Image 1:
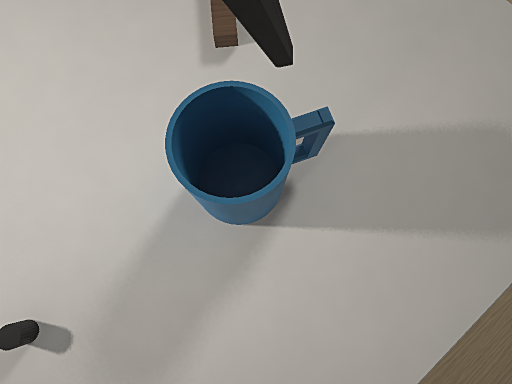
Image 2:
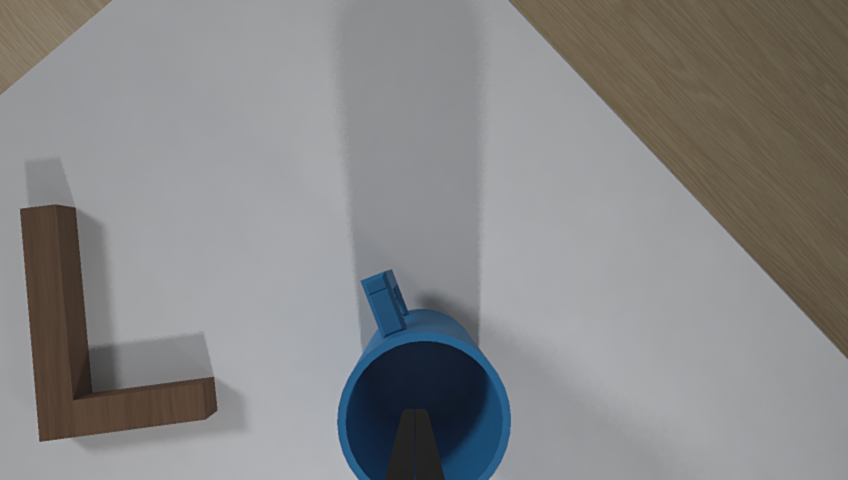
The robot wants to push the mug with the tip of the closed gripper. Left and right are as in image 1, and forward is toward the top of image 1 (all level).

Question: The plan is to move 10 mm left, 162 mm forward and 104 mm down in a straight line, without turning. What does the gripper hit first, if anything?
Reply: Nothing
